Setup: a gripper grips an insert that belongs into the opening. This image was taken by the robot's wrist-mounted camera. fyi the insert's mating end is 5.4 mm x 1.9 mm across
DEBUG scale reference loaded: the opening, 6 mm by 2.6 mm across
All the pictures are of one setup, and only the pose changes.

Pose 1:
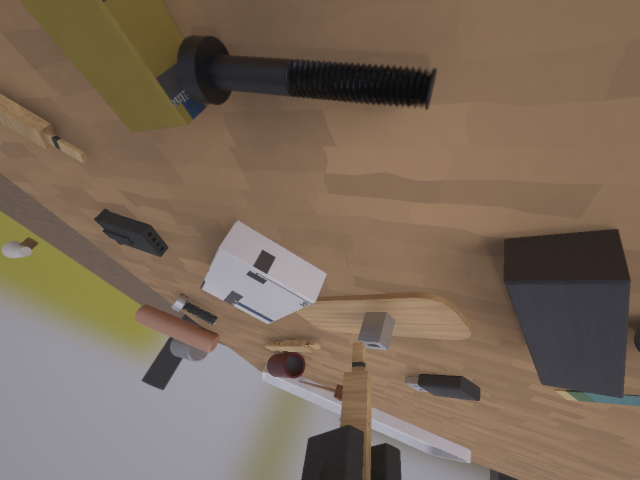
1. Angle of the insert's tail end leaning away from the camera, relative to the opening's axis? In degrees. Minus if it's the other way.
-10
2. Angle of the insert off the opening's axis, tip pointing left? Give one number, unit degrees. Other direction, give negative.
13
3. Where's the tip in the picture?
x=358, y=343
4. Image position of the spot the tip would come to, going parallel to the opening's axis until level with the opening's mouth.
x=360, y=339
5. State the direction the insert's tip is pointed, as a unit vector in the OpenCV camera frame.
[0.13, -0.70, 0.71]

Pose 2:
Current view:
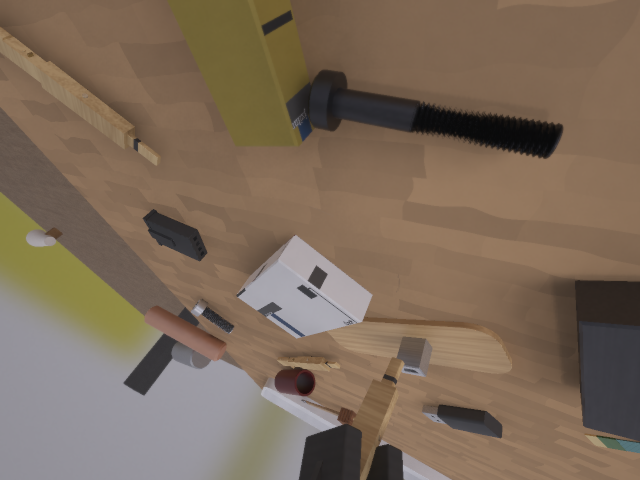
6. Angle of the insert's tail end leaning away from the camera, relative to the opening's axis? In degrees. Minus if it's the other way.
-8
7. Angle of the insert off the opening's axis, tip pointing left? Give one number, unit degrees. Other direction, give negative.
-6
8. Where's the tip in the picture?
x=397, y=359
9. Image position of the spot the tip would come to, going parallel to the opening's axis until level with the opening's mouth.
x=398, y=357
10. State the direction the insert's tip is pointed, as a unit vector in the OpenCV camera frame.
[0.52, -0.57, 0.63]

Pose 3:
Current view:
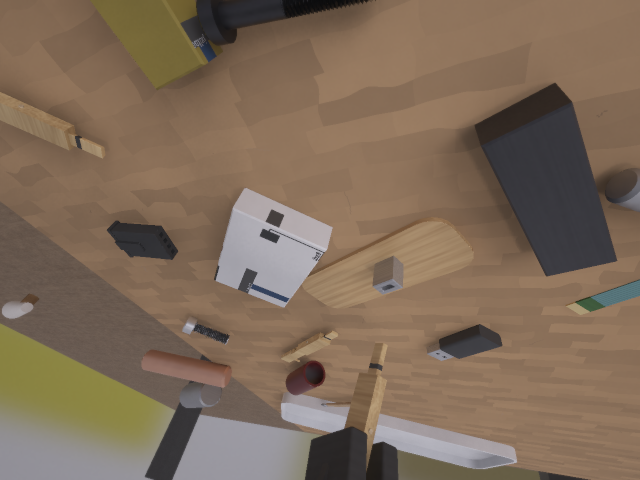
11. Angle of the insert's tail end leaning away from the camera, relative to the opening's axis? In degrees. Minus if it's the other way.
6
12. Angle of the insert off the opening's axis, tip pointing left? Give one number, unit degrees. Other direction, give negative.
-10
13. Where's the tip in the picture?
x=380, y=343
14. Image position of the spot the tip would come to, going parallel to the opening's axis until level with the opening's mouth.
x=384, y=290
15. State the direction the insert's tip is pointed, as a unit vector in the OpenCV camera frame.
[0.35, -0.77, 0.53]

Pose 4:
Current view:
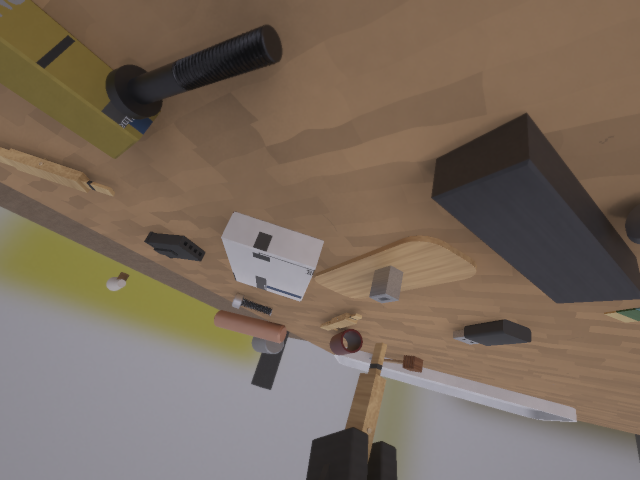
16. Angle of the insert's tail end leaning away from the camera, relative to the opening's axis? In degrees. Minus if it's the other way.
-7
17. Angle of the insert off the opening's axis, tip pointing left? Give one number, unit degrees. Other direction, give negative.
-4
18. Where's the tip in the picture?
x=380, y=344
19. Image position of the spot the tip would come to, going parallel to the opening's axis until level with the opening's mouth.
x=389, y=297
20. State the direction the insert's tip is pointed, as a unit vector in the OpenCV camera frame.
[0.35, -0.77, 0.53]

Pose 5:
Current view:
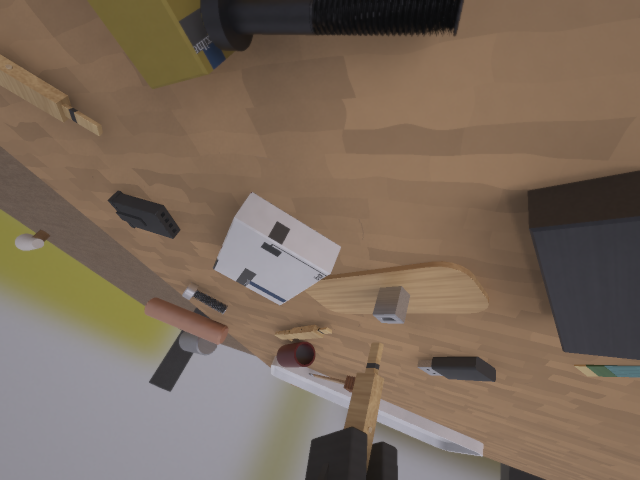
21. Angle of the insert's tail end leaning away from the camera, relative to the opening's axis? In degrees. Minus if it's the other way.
-2
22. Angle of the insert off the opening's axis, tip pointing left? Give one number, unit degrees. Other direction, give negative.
2
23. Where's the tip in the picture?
x=377, y=343
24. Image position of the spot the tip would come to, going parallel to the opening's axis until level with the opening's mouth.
x=383, y=318
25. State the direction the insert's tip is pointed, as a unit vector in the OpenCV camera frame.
[0.31, -0.76, 0.57]

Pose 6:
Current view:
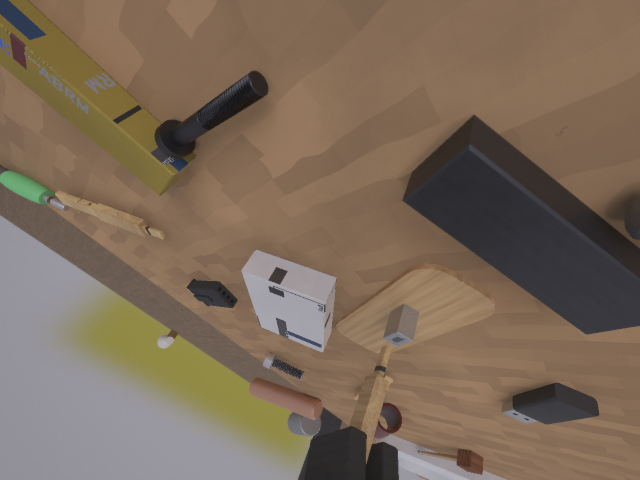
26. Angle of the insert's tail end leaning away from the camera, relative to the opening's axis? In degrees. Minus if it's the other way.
3
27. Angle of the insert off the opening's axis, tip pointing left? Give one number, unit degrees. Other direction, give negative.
-2
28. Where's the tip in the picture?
x=386, y=347
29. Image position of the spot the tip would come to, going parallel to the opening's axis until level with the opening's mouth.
x=389, y=335
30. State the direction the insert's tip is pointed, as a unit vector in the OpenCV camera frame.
[0.40, -0.74, 0.54]
